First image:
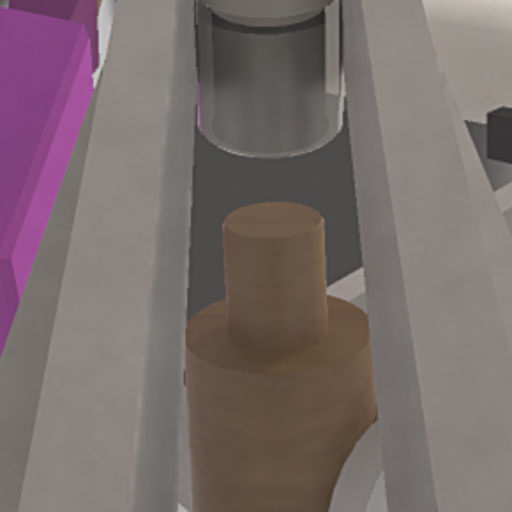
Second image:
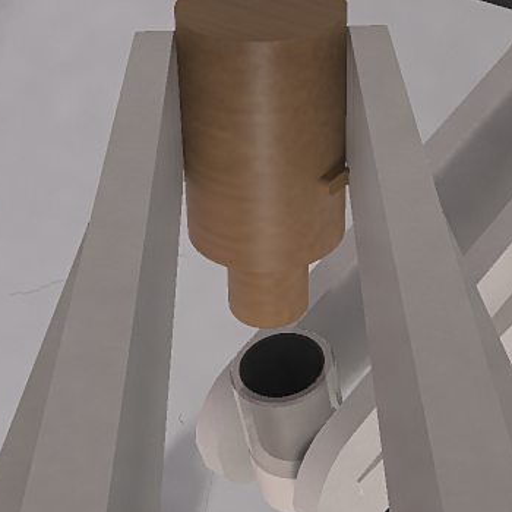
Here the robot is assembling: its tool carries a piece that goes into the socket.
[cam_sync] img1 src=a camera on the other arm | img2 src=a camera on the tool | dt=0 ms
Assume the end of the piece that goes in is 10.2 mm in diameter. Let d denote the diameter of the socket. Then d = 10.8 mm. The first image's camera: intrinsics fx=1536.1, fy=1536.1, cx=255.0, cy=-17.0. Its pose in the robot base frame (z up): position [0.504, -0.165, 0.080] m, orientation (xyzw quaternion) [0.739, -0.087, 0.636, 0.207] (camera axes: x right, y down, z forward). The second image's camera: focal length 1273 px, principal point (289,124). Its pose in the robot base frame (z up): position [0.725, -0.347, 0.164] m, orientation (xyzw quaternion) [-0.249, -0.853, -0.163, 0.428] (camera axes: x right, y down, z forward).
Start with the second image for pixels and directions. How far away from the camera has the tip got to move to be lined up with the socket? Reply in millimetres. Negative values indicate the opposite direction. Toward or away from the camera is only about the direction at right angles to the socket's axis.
0.1

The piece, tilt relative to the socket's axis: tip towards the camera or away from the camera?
towards

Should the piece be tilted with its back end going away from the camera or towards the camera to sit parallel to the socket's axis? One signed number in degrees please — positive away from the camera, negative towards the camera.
-6

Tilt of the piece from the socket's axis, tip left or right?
left

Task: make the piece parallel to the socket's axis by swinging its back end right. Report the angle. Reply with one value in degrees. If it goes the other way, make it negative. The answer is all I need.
-9

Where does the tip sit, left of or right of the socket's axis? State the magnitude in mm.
0.1 mm right
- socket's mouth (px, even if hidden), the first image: (270,124)
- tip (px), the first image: (273,219)
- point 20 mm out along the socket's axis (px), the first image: (273,296)
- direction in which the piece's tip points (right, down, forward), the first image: [-0.04, -0.97, -0.22]
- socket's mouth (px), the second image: (281,364)
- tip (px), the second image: (268,305)
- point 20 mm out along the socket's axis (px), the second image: (256,251)
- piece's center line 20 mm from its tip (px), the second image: (265,169)
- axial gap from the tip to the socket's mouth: 10.8 mm
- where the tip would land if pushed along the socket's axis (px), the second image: (282,364)
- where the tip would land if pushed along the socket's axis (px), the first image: (271,124)

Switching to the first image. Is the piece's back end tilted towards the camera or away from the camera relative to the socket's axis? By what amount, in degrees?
11° towards

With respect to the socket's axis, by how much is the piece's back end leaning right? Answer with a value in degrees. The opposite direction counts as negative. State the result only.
1

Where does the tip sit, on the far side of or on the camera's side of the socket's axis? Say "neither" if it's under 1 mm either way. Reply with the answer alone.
neither
